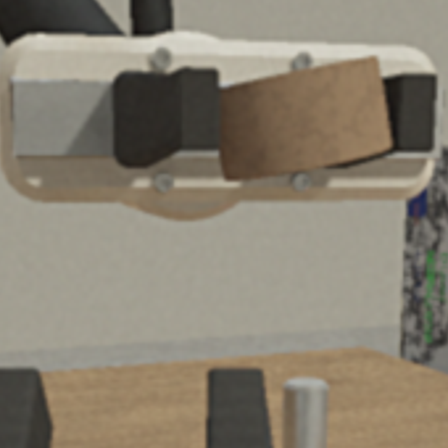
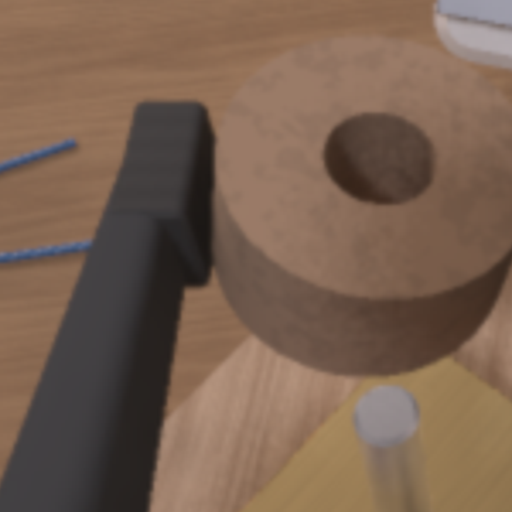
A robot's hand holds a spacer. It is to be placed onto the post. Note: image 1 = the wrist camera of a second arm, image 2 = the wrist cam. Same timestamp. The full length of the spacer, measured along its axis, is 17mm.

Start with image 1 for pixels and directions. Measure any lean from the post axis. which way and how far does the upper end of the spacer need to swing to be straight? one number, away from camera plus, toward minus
+4°

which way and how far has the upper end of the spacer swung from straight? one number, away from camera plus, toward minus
-4°

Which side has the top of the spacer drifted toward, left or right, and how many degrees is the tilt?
Left, 11°

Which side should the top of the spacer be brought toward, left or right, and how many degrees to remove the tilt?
Right, 11°

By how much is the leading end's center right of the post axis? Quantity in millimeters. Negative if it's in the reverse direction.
-0.6
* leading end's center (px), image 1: (307, 164)
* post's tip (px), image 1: (305, 382)
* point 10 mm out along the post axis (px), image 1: (306, 332)
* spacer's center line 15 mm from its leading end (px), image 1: (292, 83)
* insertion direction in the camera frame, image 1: [0.00, 0.97, 0.23]
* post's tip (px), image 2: (386, 413)
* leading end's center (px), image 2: (361, 245)
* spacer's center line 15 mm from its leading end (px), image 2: (378, 167)
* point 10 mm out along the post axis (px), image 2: (380, 379)
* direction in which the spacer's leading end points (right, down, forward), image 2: [-0.21, 0.59, 0.78]
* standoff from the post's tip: 42.6 mm
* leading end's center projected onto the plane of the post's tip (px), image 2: (391, 412)
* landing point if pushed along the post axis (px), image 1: (302, 382)

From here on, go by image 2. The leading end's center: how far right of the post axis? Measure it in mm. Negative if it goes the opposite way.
0.7

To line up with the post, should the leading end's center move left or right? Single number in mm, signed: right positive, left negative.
-0.7
